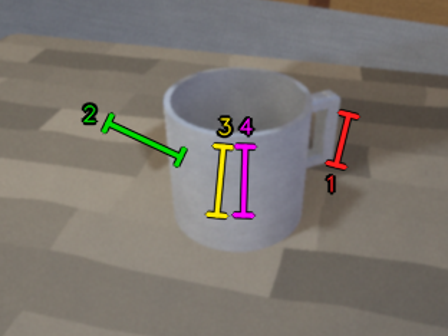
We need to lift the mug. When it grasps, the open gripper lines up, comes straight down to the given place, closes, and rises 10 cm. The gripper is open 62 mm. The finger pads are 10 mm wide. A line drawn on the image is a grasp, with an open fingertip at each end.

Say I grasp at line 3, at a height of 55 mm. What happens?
It's held firmly, and lifts cleanly.
